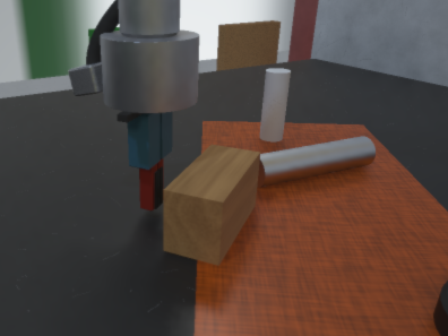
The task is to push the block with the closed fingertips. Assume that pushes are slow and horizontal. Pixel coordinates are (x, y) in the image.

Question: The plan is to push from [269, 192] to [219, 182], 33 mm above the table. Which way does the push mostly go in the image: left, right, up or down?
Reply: left

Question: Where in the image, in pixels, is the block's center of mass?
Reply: [214, 198]

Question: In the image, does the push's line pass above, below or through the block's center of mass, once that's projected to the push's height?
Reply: Above it

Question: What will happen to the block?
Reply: It slides, and turns counterclockwise by about 30° (seen from above).
